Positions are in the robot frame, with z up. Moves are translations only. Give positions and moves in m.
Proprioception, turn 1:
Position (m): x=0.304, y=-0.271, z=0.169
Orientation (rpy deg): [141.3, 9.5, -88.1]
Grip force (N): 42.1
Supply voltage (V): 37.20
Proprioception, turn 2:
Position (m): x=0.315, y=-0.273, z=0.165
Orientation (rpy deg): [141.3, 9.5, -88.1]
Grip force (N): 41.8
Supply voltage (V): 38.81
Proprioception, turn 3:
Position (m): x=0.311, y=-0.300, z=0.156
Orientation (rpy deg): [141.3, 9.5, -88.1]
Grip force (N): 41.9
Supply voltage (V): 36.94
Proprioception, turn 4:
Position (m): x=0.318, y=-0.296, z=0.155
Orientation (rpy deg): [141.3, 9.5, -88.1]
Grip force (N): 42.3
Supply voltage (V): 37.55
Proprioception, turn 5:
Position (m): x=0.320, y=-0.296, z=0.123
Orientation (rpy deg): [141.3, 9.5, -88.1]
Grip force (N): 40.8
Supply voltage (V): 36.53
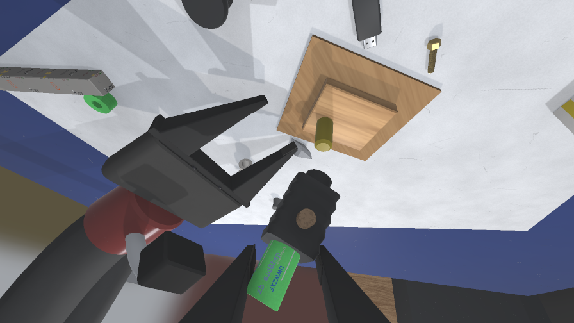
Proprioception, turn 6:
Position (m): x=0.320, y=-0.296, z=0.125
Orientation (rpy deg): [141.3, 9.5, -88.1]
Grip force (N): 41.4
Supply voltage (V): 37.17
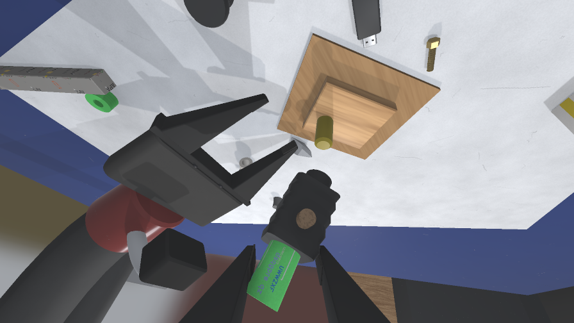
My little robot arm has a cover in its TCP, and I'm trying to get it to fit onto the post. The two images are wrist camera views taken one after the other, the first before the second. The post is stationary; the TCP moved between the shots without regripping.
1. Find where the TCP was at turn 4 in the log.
x=0.318, y=-0.296, z=0.155
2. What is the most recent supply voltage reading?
37.17 V
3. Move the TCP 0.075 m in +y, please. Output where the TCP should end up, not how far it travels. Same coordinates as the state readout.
x=0.320, y=-0.221, z=0.125
